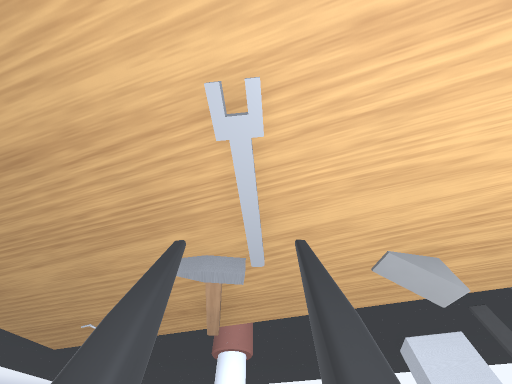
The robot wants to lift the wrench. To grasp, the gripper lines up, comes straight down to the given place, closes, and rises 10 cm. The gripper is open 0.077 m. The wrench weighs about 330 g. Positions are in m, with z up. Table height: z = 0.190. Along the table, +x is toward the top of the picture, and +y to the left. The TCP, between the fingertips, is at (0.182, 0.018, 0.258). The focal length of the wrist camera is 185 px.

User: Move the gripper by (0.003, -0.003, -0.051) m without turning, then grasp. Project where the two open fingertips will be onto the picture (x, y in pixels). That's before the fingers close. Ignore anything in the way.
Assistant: (205, 196) and (288, 196)

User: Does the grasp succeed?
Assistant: No

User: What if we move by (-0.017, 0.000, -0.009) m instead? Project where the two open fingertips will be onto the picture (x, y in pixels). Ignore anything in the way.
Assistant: (193, 248) and (290, 247)

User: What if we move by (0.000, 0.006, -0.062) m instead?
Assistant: (199, 193) and (277, 192)
